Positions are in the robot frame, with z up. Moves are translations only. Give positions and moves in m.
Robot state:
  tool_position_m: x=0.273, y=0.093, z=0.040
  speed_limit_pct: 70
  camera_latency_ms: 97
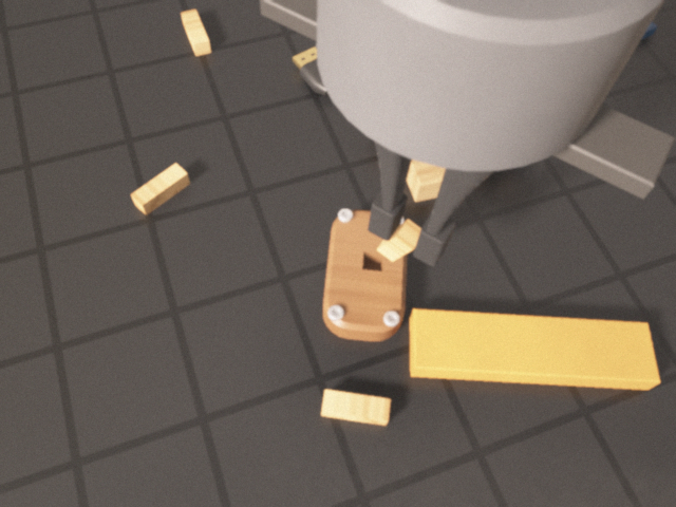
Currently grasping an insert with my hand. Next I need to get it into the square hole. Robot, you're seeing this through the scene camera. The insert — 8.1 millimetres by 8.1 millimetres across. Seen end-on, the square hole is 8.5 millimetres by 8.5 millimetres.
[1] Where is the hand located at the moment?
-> x=0.273, y=0.093, z=0.040
